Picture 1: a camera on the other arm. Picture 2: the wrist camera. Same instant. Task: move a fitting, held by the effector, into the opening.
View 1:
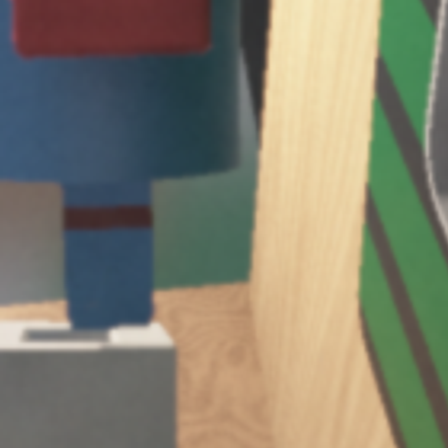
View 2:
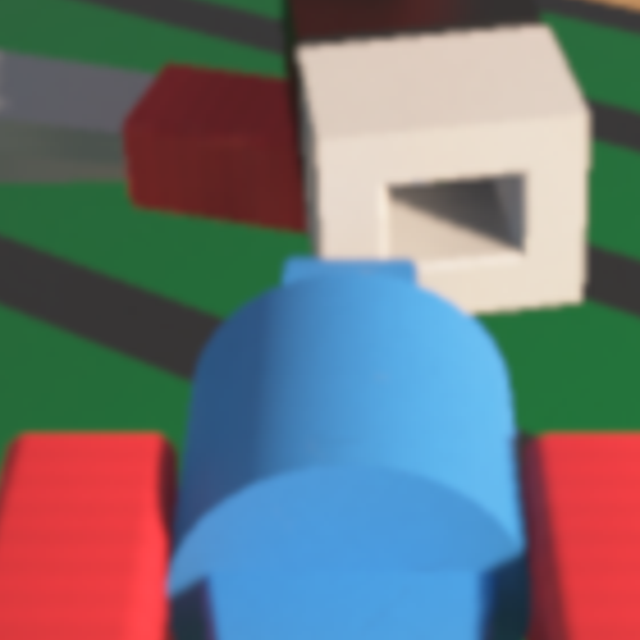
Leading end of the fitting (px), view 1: [110, 316]
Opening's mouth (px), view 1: [69, 334]
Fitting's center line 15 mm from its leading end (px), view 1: [105, 132]
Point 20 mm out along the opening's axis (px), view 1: [70, 108]
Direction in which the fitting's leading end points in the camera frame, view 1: [0.03, 0.99, 0.15]
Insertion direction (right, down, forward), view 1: [0.00, 1.00, 0.02]
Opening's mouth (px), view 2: [454, 223]
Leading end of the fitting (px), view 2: [351, 290]
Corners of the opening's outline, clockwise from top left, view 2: [385, 189], [522, 175], [520, 256], [387, 270]
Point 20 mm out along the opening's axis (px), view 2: [510, 407]
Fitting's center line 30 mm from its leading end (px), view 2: [349, 608]
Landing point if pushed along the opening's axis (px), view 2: [346, 270]
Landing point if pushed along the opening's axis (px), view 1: [110, 346]
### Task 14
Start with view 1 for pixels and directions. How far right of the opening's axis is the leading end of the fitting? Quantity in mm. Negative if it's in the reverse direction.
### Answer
3.5
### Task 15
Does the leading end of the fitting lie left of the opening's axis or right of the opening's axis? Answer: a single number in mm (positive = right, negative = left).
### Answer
3.5
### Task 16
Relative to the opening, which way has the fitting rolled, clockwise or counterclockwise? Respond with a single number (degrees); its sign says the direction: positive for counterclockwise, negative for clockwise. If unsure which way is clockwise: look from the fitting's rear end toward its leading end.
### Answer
-2
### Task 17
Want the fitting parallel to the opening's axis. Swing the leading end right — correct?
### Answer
No
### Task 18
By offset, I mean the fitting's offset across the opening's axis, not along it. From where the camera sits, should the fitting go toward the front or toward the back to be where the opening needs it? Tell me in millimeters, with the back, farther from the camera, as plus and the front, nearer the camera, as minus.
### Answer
+8.3 mm
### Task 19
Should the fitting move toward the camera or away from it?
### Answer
away
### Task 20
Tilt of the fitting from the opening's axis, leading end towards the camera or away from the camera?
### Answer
Away
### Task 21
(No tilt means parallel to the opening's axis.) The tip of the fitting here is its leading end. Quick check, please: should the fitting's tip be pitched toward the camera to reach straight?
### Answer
Yes
